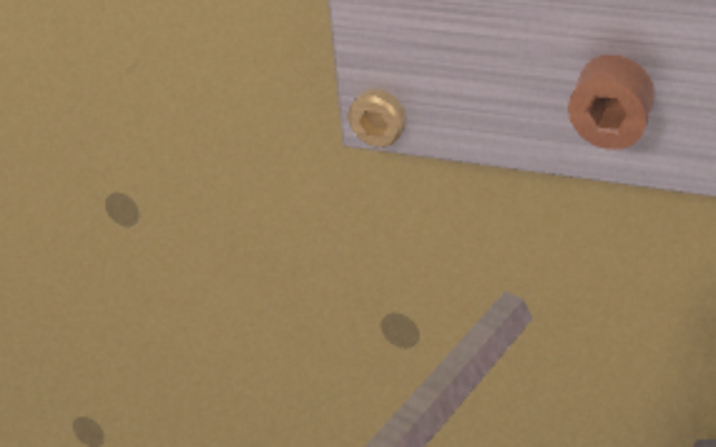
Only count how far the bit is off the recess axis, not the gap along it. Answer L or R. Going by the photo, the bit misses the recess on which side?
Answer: L
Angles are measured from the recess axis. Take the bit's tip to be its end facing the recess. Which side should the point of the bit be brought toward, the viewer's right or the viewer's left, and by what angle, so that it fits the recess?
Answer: The viewer's left, 14°
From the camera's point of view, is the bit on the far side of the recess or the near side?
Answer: The near side
